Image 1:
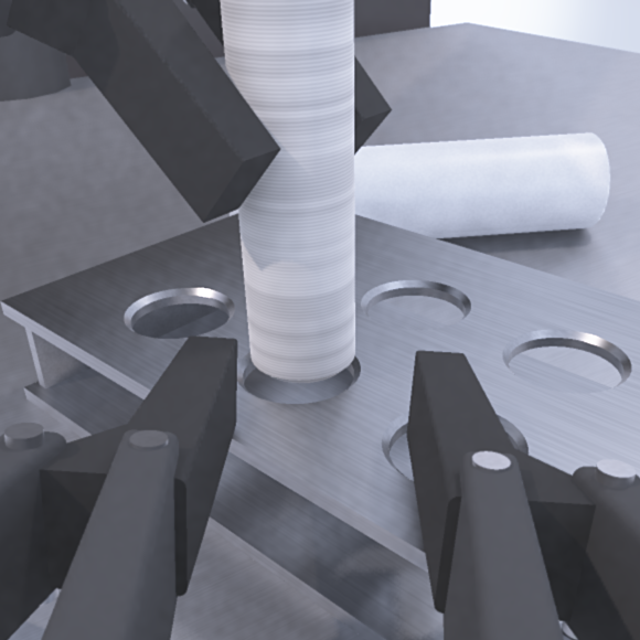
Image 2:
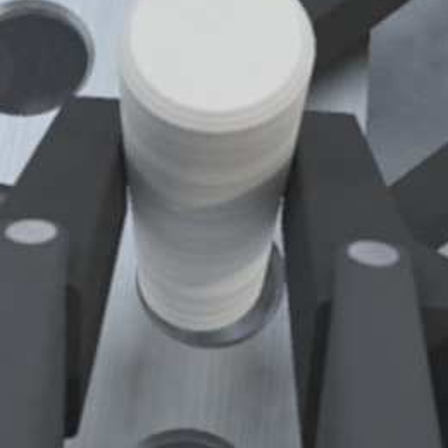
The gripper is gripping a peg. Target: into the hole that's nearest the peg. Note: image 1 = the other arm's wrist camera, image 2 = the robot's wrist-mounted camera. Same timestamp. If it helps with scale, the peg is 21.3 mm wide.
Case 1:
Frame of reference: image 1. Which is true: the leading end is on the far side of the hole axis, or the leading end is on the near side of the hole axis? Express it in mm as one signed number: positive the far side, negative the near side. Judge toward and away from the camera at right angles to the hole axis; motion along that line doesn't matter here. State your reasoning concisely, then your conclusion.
Image 1: leading end at [303, 359], hole at [298, 369]
Image 2: leading end at [200, 273], hole at [210, 275]
Let g be the gap along the axis, d the offset away from image 1's camera, and s the offset to the right in image 1
s ≈ 1.2 mm
In image 1 it looks 1.8 mm out along the axis: 0.86 g + 0.52 d = 1.8
In image 2 it looks 0.3 mm out along the axis: 0.33 g - 0.67 d + 0.67 s = 0.3
Solving: g = 1.3 mm, d = 1.4 mm
Answer: 1.4
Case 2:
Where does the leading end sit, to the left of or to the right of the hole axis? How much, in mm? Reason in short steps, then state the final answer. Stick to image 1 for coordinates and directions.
Leading end at [303, 359], hole at [298, 369]
Gap along the axis ≈ 1.3 mm
Pushed straight in, it lands at [303, 365]
Its miss has a component of 5.6 px right
Scale that way ≈ 4.87 px/mm
Offset = 5.6 / 4.87 = 1.1 mm
Answer: 1.1 mm right
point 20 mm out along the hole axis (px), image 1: [293, 279]
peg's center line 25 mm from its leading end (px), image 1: [298, 245]
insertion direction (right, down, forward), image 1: [0.03, 0.84, 0.55]
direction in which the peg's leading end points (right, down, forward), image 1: [0.03, 0.84, 0.55]
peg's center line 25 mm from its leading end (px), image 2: [203, 217]
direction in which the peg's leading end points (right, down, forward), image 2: [-0.03, 0.42, 0.91]
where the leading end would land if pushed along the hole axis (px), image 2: [200, 275]
